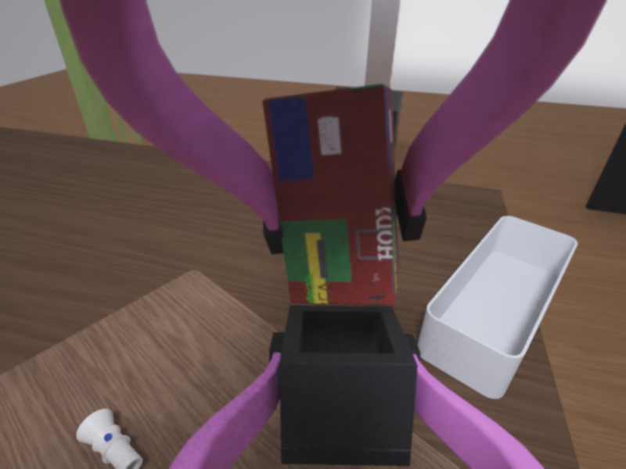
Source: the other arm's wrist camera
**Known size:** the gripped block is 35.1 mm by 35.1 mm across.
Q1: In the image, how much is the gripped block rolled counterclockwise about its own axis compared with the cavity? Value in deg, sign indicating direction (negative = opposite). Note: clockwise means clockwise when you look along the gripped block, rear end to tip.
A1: -14
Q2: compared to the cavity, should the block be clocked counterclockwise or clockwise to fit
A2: counterclockwise
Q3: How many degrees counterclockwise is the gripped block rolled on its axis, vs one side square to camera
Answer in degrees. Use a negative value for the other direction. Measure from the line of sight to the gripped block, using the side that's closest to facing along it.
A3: -11
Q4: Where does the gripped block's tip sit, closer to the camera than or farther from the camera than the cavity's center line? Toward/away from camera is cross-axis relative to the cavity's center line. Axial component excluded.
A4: closer
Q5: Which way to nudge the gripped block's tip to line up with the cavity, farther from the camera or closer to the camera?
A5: farther
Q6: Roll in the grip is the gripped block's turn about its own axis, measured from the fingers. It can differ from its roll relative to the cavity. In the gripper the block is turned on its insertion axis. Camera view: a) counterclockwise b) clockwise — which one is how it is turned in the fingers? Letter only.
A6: b
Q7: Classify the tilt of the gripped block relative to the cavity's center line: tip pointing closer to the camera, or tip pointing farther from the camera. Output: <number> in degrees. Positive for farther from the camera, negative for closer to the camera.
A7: 5
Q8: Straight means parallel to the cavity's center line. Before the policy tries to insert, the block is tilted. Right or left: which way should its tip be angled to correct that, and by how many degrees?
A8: Left, 6 degrees
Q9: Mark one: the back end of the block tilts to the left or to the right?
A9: left
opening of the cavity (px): (344, 330)
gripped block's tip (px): (349, 282)
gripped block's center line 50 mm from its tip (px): (337, 146)
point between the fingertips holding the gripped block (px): (342, 222)
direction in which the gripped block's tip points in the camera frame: [0.11, 0.95, 0.30]
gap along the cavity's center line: 26 mm
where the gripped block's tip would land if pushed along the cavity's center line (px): (347, 345)
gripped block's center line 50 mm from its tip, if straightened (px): (353, 144)
